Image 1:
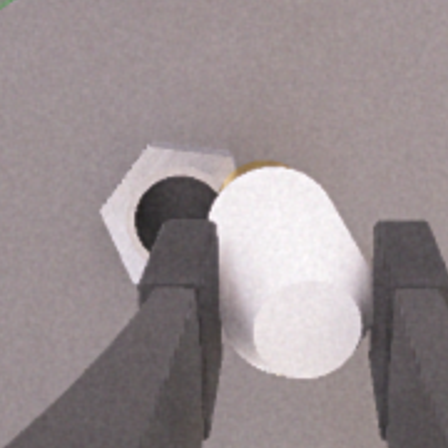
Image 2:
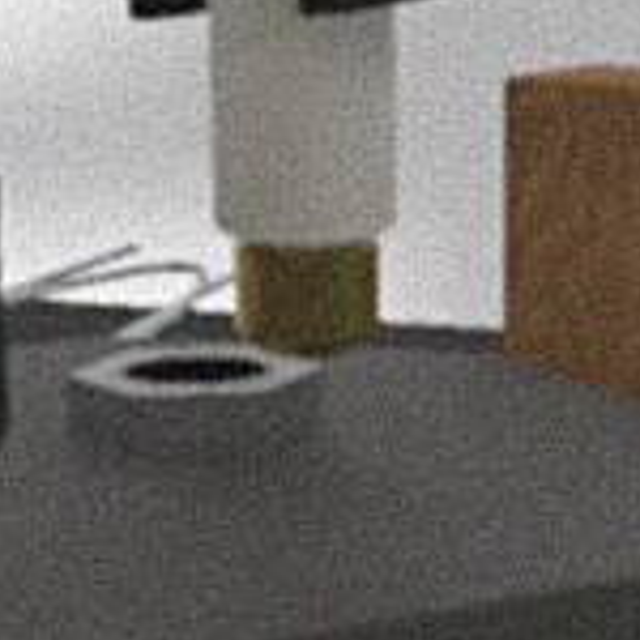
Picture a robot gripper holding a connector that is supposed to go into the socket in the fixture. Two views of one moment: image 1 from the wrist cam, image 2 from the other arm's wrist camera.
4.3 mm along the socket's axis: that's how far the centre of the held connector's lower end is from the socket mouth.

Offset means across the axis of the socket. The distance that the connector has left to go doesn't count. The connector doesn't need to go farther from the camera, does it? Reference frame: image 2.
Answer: Yes, it does.

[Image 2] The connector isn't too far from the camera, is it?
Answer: No, it isn't.

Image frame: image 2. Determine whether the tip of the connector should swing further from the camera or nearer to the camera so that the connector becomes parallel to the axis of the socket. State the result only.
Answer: Nearer
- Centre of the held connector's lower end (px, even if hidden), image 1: [261, 201]
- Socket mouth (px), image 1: [180, 221]
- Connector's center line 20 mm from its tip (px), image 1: [276, 243]
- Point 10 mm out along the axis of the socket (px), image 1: [177, 236]
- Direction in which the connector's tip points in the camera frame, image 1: [-0.12, -0.38, 0.92]
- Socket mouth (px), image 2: [194, 370]
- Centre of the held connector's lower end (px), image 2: [308, 343]
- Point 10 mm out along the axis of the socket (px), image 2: [193, 282]
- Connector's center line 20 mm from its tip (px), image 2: [304, 166]
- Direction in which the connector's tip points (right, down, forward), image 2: [0.00, 0.97, 0.25]
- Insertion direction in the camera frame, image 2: [0.00, 0.99, 0.13]
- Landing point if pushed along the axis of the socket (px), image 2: [308, 382]
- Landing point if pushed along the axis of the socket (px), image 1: [261, 195]

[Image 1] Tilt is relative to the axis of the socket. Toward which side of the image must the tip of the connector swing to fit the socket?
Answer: Right

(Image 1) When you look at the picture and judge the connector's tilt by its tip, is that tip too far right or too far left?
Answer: The tip is too far left.
